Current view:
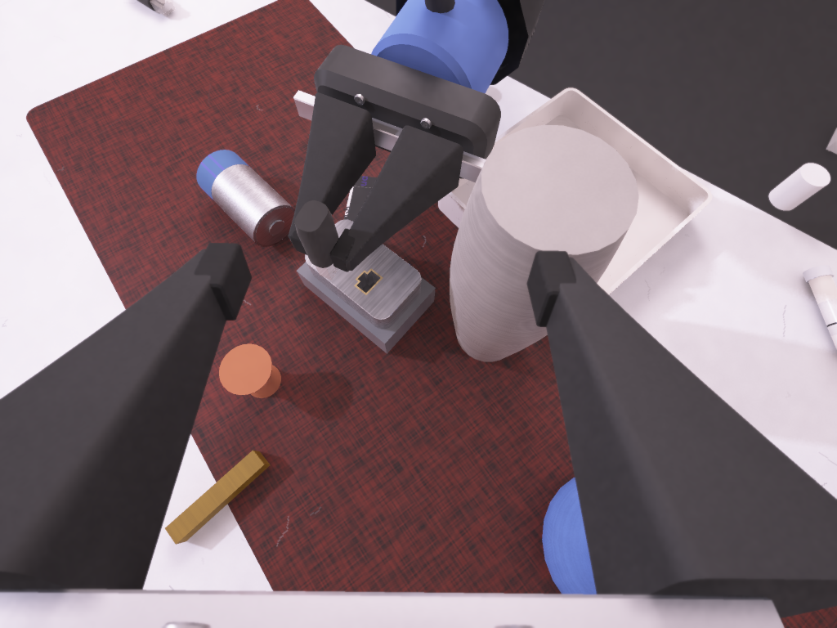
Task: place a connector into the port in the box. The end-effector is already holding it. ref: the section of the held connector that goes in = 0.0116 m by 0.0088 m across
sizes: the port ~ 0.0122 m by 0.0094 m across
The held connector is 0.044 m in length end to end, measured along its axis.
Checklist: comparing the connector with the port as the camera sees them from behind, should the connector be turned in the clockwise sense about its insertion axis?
Yes
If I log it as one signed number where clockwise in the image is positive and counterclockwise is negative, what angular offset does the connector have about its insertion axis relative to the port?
-15.2°
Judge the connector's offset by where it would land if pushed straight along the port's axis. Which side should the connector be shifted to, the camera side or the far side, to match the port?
The far side, 3 mm.
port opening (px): [368, 281]
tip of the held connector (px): [331, 268]
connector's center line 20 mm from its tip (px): [323, 247]
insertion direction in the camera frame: [-0.01, 0.36, 0.93]
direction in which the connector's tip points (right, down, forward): [-0.01, 0.36, 0.93]
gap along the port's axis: 33 mm
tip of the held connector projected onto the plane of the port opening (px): [342, 295]
